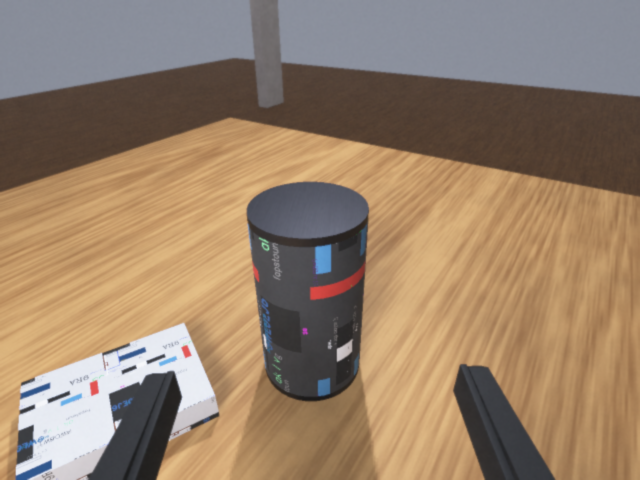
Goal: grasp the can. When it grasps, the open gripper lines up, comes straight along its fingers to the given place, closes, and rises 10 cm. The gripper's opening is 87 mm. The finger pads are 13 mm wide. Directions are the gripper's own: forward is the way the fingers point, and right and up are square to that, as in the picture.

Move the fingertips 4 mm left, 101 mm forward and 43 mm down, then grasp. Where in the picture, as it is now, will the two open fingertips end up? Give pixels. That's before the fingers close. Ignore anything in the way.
[234, 287] and [382, 284]

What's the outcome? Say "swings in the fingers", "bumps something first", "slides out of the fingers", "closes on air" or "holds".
holds
